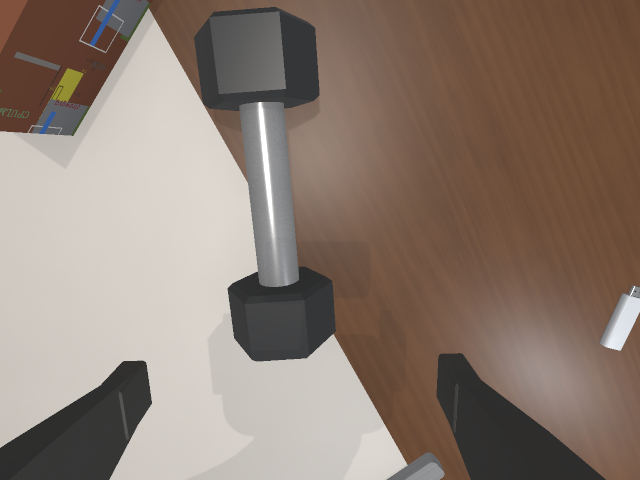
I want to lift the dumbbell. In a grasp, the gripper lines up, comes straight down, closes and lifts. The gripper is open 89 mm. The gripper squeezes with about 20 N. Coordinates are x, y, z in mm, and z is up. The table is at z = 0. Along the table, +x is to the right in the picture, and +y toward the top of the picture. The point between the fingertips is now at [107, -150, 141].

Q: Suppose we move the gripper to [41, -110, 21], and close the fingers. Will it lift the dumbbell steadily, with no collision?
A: No

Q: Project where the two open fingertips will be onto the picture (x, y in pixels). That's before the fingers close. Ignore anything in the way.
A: [117, 204] and [268, 200]

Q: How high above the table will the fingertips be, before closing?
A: 21 mm

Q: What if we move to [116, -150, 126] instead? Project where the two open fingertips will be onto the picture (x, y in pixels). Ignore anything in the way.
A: [193, 357] and [449, 351]

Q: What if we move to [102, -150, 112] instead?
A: [169, 338] and [400, 332]

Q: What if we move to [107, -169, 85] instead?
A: [206, 347] and [398, 343]

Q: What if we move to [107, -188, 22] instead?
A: [236, 326] and [377, 323]

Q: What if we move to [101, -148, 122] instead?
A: [153, 345] and [402, 339]

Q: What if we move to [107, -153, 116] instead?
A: [179, 350] and [416, 344]
